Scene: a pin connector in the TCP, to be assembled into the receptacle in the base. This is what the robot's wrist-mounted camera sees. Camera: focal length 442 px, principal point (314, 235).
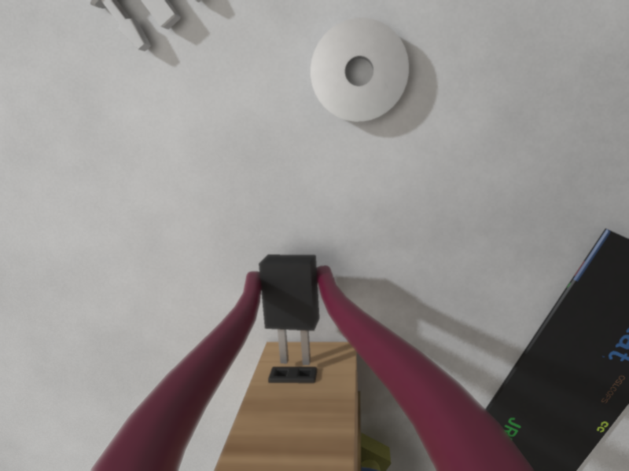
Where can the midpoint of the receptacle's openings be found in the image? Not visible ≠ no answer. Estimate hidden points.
(292, 372)
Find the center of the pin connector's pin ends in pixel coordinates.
(295, 362)
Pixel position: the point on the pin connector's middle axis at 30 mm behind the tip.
(289, 282)
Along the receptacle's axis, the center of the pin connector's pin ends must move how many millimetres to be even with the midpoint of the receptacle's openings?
1 mm
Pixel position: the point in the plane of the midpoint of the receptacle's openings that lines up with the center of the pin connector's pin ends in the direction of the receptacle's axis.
(295, 365)
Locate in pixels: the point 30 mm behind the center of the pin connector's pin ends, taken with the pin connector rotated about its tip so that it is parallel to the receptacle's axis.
(289, 282)
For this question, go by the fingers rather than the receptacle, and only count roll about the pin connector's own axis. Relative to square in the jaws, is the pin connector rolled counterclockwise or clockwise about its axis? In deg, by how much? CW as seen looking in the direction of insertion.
Clockwise, 16 degrees
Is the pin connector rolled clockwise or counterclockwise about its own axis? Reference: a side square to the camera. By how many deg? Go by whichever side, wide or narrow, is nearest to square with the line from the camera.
Clockwise, 16 degrees
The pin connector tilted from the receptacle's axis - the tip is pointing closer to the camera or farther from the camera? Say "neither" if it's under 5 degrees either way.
neither
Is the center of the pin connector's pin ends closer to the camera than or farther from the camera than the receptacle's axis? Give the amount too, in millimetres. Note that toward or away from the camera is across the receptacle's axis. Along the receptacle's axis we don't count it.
Farther, 4 mm
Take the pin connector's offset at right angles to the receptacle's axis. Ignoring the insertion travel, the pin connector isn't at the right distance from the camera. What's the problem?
It's too far from the camera.
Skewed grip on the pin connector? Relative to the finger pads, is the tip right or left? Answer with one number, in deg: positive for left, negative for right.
0
